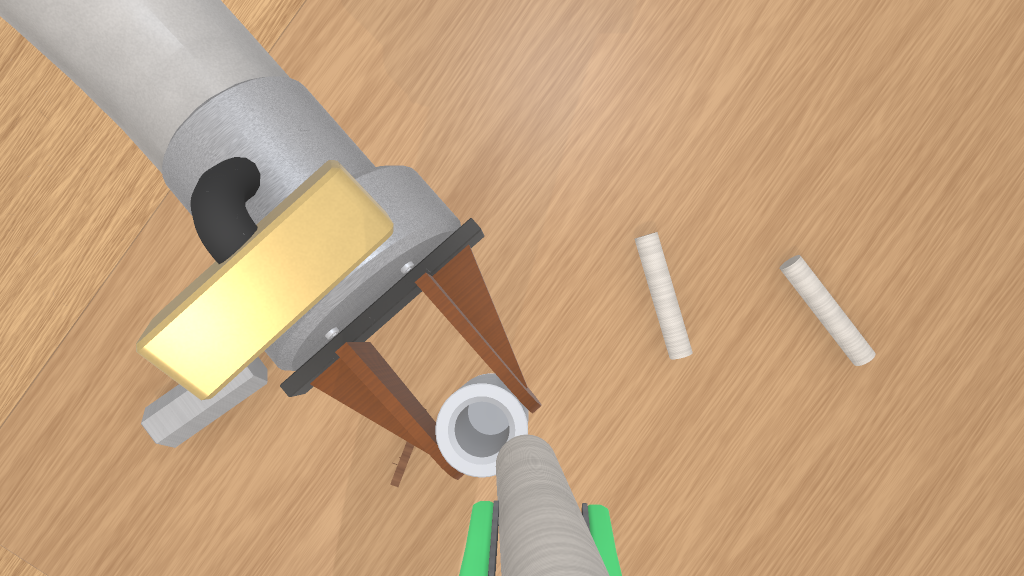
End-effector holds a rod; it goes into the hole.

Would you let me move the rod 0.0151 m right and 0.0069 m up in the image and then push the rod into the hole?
Not yet. That move goes the wrong way. Tilt the rod's back end 3.8° left and 2.6° up in the image, pivoting on its leading end. Shift the rod 0.0151 m left and 0.0069 m up in the image. Then push it straight in.
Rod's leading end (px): (526, 465)
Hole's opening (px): (481, 430)
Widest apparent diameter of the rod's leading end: 62 px
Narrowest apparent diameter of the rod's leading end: 60 px
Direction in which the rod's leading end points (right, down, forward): [-0.04, 0.02, 1.00]
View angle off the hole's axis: 9.7°
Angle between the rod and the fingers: 30.9°
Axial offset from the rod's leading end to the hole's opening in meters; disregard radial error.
Hard to tell when looking along the axis: roughly 0.0180 to 0.0410 m. A look from the side would settle it.
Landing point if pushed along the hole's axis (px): (526, 451)
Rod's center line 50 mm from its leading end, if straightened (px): (525, 513)
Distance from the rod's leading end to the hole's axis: 0.0166 m
